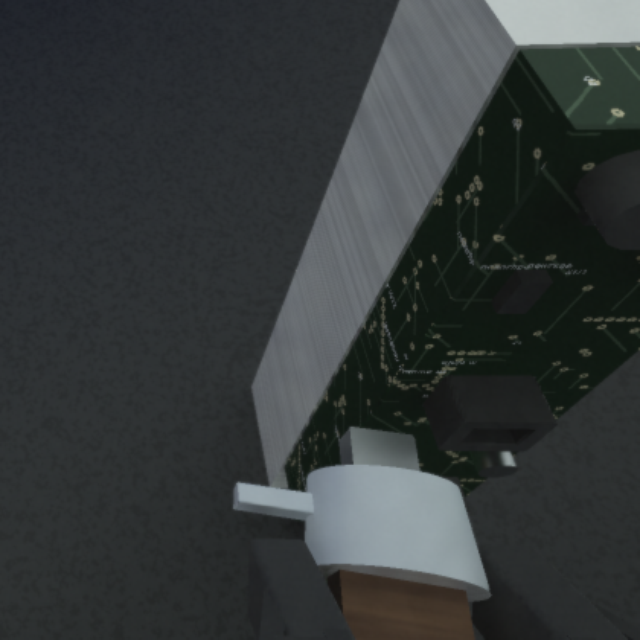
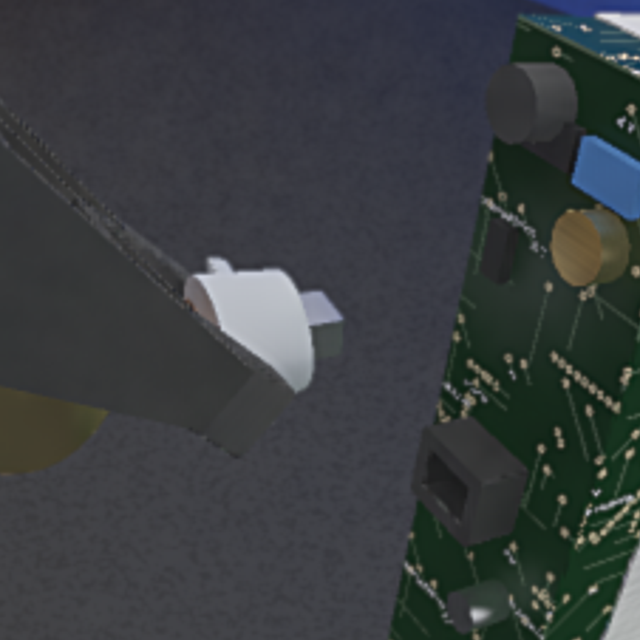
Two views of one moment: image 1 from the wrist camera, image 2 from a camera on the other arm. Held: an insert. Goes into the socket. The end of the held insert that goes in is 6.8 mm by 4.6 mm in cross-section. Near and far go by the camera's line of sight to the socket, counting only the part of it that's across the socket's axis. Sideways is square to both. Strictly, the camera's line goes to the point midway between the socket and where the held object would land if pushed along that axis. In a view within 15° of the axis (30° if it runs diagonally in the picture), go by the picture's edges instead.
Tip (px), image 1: (375, 437)
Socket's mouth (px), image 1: (495, 437)
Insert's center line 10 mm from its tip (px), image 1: (387, 531)
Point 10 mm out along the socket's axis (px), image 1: (530, 520)
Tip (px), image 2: (331, 322)
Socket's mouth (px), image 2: (444, 486)
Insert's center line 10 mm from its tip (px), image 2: (247, 336)
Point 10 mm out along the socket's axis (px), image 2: (367, 508)
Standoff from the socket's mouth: 0.0046 m
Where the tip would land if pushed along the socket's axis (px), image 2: (366, 316)
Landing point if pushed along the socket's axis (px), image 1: (364, 398)
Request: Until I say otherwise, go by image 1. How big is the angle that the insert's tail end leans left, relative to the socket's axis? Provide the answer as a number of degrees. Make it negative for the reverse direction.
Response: +9
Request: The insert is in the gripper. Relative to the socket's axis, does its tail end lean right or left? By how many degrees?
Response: 9° left
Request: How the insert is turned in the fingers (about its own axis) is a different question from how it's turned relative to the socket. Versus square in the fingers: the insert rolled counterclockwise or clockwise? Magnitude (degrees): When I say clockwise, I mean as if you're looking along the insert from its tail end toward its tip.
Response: 1° counterclockwise
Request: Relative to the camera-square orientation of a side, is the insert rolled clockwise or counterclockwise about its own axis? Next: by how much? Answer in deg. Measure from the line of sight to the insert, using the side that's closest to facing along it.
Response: 18° clockwise
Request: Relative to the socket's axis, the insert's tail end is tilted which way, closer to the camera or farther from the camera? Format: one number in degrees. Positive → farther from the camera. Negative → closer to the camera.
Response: +1
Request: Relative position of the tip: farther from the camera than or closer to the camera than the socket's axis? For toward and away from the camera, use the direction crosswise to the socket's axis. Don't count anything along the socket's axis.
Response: Closer
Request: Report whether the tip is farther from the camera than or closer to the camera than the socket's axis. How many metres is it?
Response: 0.0182 m closer
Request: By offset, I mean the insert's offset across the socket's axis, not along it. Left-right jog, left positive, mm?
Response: -12.6 mm
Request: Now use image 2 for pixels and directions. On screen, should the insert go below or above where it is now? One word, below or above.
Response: below
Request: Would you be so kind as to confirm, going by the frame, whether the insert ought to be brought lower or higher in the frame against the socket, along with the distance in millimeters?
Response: Lower, 20.5 mm
